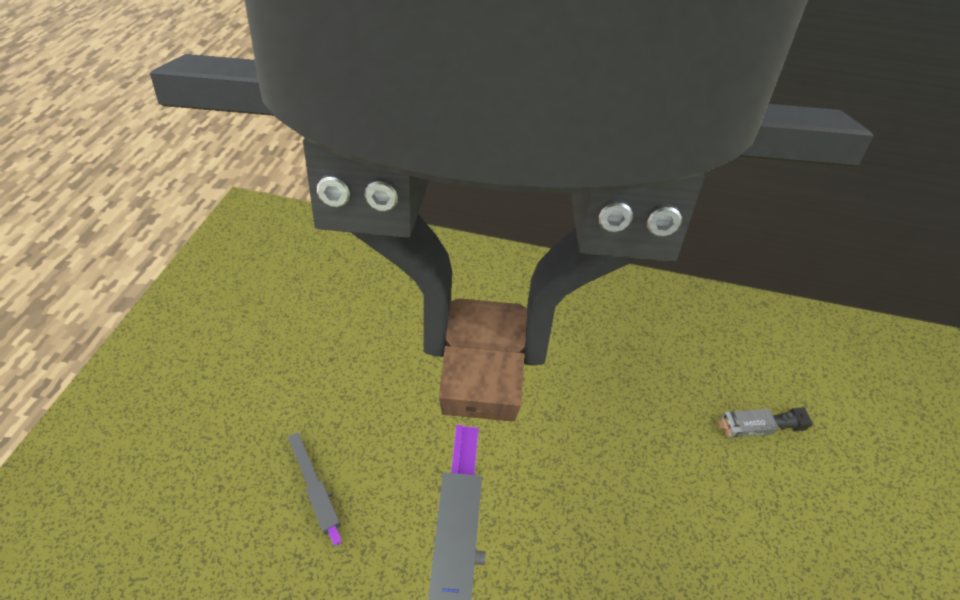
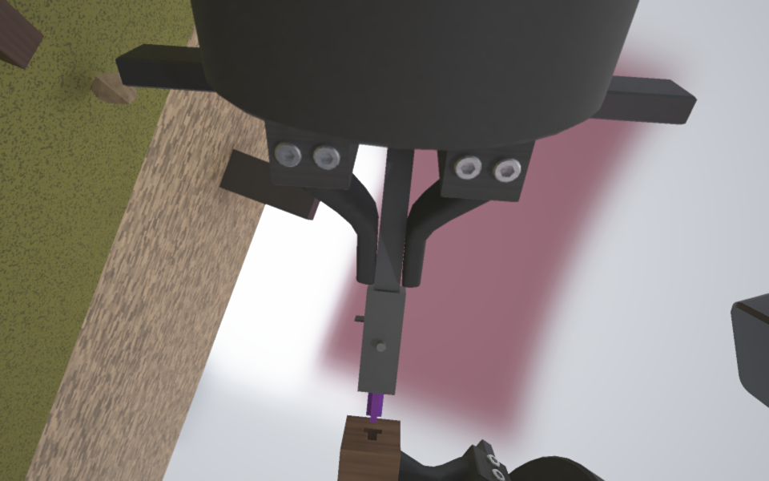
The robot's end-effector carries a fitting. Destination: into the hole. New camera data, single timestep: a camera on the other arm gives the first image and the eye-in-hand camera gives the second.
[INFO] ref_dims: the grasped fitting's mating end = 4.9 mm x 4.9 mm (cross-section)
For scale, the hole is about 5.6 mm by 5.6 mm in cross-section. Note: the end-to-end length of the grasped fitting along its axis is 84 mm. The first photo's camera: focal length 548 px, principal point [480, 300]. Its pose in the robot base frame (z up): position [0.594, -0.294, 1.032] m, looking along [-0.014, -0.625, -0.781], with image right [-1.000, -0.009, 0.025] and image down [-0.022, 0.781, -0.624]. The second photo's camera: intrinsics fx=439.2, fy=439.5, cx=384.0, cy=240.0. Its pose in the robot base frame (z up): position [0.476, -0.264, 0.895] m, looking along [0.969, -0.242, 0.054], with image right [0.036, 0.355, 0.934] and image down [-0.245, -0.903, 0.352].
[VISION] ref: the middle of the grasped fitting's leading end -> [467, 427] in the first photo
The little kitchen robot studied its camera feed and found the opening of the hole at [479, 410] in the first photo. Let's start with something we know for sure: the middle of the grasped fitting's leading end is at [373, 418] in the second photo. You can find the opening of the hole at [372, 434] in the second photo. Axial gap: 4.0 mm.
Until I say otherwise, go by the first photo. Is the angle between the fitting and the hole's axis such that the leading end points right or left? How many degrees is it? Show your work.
Leading end at [467, 427]
30 mm back along its center line: [452, 577]
If it were straight, that would be at [452, 577]
The difference has a component of 0.0 px right
At about 4.96 px/mm, that's 0.0 / 4.96 = 0.0 mm
Its rear end leans asin(0.0 / 30) = 0° that way
Answer: 0°
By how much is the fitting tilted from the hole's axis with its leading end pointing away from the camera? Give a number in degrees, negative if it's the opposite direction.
0
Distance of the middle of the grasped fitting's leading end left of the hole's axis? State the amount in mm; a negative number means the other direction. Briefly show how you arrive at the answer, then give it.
Leading end at [467, 427], hole at [479, 410]
Gap along the axis ≈ 4.0 mm
Pushed straight in, it lands at [469, 409]
Its miss has a component of 9.8 px left
Scale that way ≈ 4.43 px/mm
Offset = 9.8 / 4.43 = 2.2 mm
Answer: +2.2
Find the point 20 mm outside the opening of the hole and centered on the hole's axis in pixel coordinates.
[470, 504]
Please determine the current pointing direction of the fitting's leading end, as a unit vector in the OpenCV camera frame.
[0.09, -0.91, 0.40]
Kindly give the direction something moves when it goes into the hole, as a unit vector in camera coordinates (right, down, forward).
[0.09, -0.91, 0.40]
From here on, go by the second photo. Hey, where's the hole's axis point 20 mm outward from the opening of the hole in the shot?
[378, 373]
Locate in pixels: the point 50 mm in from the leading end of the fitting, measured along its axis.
[389, 261]
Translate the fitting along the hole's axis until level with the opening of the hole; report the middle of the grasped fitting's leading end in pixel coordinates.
[372, 429]
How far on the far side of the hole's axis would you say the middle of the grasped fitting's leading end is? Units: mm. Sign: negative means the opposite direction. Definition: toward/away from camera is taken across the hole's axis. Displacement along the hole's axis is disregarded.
+2.2
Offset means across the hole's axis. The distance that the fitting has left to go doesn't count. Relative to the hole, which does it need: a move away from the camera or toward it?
toward
